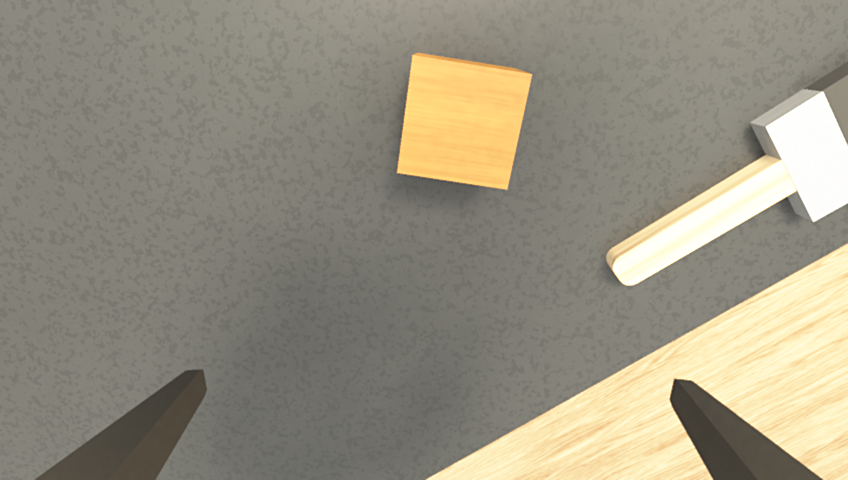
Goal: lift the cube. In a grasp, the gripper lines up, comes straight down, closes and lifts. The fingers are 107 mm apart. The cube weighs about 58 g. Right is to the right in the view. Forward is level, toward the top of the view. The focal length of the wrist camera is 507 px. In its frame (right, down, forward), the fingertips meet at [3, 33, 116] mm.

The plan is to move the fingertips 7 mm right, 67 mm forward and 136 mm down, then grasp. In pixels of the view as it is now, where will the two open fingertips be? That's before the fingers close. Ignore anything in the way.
[332, 56] and [581, 57]

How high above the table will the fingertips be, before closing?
17 mm

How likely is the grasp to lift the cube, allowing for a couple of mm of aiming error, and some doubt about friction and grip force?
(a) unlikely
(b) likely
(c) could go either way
c

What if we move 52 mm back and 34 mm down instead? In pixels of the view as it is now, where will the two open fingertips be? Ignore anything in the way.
[273, 446] and [598, 454]

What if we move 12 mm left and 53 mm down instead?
[239, 279] and [565, 284]
